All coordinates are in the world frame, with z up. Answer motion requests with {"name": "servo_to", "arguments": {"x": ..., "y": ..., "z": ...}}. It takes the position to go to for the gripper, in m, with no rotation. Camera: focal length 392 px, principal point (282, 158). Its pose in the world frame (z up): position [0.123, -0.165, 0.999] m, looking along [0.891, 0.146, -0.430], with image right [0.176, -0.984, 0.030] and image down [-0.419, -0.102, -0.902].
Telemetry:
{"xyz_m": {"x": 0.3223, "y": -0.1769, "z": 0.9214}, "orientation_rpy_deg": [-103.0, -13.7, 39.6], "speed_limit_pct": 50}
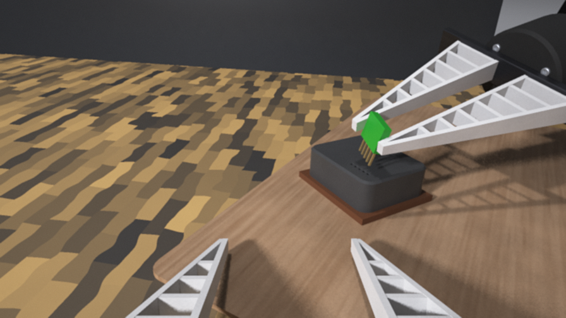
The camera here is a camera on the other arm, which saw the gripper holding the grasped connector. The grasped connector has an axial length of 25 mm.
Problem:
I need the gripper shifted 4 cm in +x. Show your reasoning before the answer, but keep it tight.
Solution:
Now at {"x": 0.3223, "y": -0.1769, "z": 0.9214}
Move by {"x": 0.0400, "y": 0.0000, "z": 0.0000}
x: 0.3223 + 0.0400 = 0.3623
y: -0.1769 + 0.0000 = -0.1769
z: 0.9214 + 0.0000 = 0.9214
Answer: {"name": "servo_to", "arguments": {"x": 0.3623, "y": -0.1769, "z": 0.9214}}
